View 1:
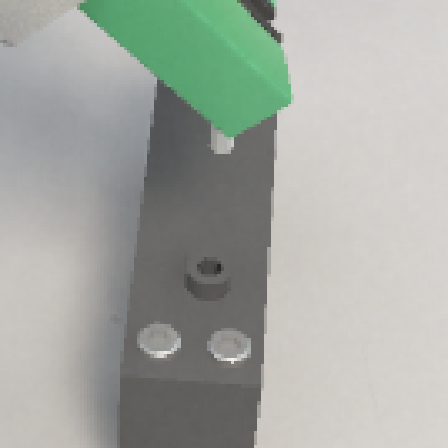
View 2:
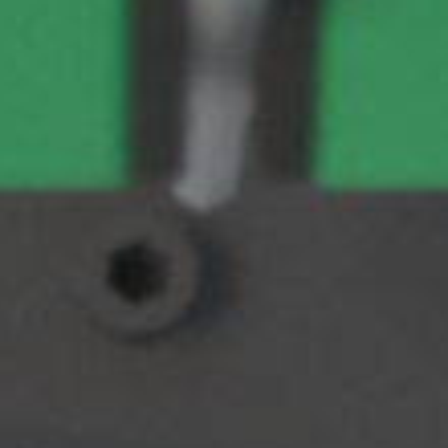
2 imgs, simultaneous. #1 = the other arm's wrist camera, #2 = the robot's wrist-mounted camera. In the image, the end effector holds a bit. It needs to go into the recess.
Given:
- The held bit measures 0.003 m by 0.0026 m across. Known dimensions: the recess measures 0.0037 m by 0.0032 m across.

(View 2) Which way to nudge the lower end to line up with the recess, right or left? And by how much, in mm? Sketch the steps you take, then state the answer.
Lower end at (203, 180), recess at (137, 272)
Gap along the axis ≈ 20.2 mm
Pushed straight in, it lands at (189, 287)
Its miss has a component of 51.7 px right
Scale that way ≈ 19.27 px/mm
Offset = 51.7 / 19.27 = 2.7 mm
Answer: left, 2.7 mm
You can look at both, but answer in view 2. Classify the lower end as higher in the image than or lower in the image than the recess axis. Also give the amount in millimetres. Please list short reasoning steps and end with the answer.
Lower end at (203, 180), recess at (137, 272)
Gap along the axis ≈ 20.2 mm
Pushed straight in, it lands at (189, 287)
Its miss has a component of 14.7 px down in the image
Scale that way ≈ 18.7 px/mm
Offset = 14.7 / 18.7 = 0.8 mm
Answer: lower, 0.8 mm
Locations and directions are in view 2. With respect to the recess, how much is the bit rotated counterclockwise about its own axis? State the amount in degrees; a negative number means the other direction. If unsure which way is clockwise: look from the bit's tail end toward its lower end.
9
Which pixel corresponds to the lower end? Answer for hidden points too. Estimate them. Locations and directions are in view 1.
(221, 147)
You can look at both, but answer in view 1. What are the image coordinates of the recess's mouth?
(209, 267)
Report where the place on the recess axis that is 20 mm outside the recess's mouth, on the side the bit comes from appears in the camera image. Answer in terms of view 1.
(217, 163)
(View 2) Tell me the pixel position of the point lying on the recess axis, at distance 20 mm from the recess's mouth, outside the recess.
(144, 164)
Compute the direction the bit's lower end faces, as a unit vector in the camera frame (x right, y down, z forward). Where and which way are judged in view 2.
[0.00, 0.22, 0.98]
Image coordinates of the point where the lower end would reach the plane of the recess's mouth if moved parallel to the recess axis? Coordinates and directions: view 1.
(213, 252)
